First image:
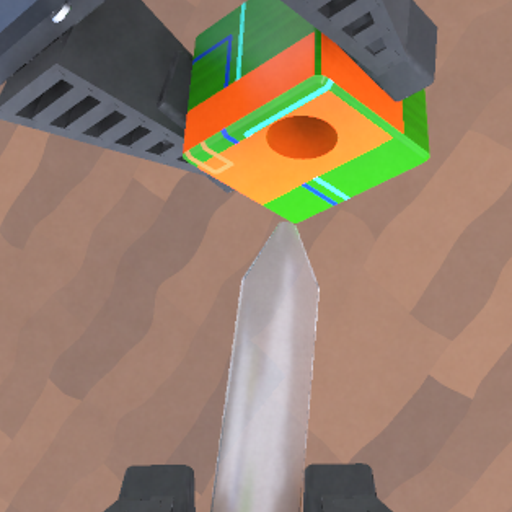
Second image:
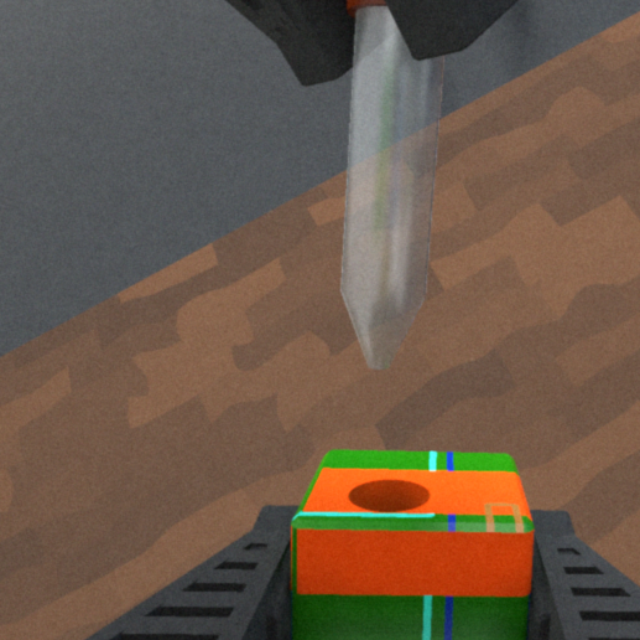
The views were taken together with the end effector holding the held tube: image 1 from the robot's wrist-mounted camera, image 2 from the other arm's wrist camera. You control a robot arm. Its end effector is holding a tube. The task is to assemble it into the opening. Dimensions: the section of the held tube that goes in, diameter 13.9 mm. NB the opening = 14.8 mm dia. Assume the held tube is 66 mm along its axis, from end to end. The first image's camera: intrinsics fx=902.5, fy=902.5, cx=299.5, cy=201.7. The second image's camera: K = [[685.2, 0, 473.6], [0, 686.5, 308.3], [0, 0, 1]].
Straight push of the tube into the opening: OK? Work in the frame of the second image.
No. Tilt the tube's back end 3° left and 3° away from the camera, pivoting on its tip. Move the tube 0.0024 m right and 0.0054 m away from the camera. Then push it straight in.
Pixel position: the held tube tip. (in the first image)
(286, 226)
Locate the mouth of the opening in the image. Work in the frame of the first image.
(301, 138)
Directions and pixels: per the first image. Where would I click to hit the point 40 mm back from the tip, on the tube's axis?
(263, 437)
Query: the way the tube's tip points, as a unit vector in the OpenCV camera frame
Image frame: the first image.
[0.09, -0.83, 0.55]
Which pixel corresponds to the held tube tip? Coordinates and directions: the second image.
(378, 366)
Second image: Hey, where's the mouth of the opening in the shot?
(389, 494)
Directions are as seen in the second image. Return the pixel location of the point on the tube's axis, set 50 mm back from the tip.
(399, 55)
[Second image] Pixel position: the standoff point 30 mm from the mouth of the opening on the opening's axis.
(393, 331)
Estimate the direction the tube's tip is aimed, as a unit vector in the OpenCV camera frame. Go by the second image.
[-0.09, 0.98, 0.17]
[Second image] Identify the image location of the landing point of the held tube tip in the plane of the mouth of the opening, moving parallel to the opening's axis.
(375, 507)
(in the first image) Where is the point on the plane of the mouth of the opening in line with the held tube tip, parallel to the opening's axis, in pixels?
(290, 121)
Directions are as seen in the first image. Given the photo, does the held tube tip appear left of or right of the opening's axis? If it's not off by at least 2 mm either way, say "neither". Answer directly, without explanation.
Left
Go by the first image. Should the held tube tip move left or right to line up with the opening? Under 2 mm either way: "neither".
Right
